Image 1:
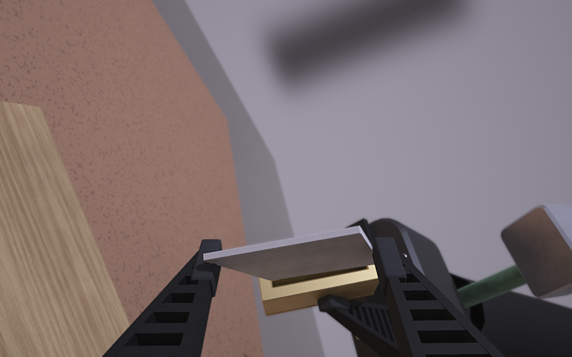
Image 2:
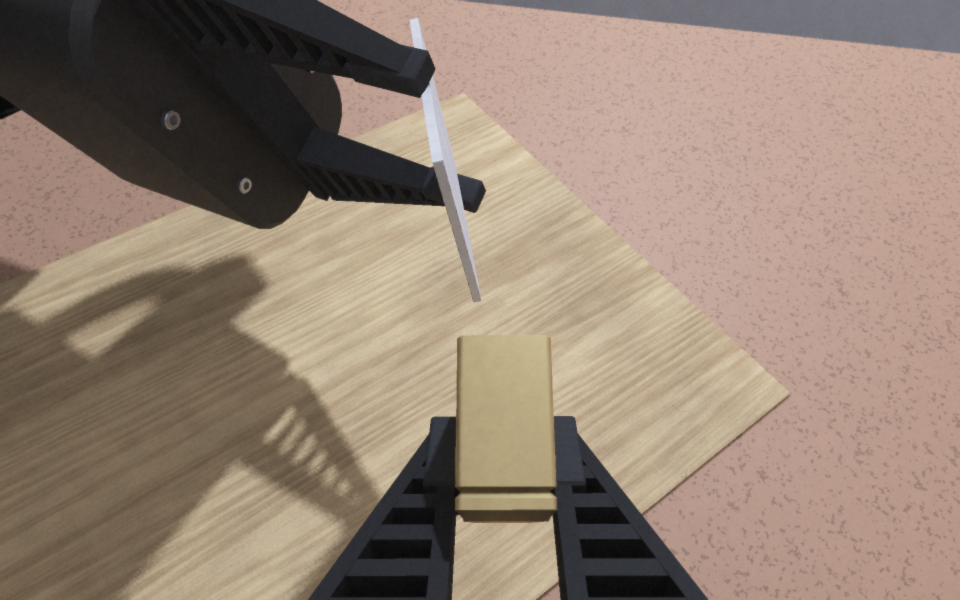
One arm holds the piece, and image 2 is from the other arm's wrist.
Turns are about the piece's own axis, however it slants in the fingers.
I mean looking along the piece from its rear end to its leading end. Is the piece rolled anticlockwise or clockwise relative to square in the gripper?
anticlockwise

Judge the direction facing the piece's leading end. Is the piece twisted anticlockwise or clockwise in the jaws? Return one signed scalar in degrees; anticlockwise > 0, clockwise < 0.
-6

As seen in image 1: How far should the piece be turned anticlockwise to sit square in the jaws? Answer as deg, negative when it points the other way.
-6
